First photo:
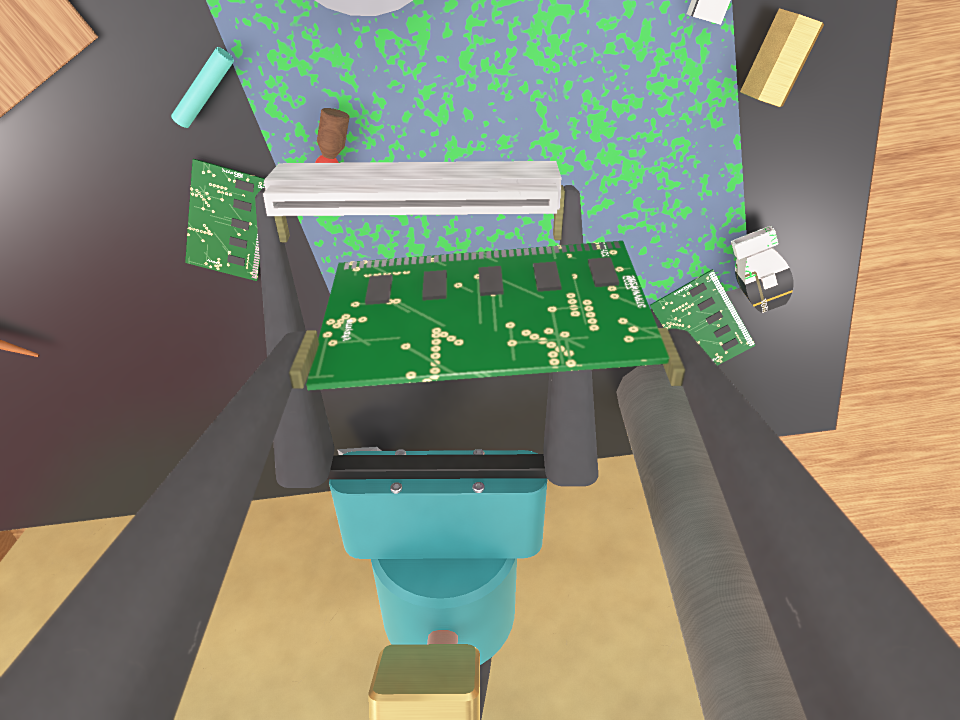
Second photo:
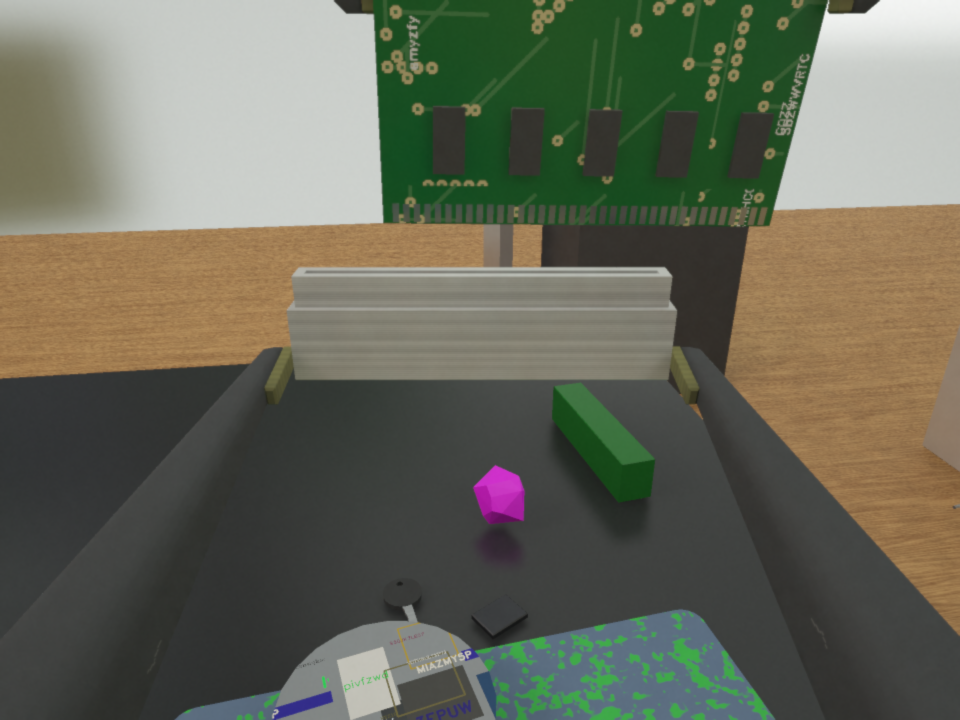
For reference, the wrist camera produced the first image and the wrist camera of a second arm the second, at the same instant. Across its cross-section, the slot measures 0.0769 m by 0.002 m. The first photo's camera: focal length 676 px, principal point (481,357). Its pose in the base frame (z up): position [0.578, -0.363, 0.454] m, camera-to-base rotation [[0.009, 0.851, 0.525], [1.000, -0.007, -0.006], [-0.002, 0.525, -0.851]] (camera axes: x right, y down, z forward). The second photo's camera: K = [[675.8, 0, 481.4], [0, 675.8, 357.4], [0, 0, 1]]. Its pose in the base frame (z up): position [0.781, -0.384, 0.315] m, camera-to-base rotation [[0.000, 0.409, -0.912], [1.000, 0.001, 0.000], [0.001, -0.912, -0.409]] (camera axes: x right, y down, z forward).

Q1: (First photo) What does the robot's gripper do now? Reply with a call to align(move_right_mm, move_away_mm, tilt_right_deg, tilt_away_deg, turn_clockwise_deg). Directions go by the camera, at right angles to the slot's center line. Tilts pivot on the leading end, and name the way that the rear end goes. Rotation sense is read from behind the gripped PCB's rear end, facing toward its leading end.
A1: align(-20.5, -6.4, -3, -6, 4)

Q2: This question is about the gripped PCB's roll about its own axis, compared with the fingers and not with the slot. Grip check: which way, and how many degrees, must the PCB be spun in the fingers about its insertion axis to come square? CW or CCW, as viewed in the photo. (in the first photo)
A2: CW 3.6°
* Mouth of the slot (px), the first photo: (411,203)
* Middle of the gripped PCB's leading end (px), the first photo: (480,253)
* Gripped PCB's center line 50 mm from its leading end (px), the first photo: (486,372)
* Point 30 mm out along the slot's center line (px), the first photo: (399,246)
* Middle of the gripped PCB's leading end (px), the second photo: (579,224)
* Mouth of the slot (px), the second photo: (481,272)
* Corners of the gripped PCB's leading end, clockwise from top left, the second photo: (392,221), (758,224), (761,227), (391,223)
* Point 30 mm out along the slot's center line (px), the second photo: (481,127)
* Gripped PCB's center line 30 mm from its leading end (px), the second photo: (597,58)
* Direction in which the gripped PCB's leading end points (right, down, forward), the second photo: [-0.03, 0.86, 0.52]
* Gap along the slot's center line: 12.8 mm
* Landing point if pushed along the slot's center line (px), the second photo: (575,286)
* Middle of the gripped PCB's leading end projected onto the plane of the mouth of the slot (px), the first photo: (480,235)
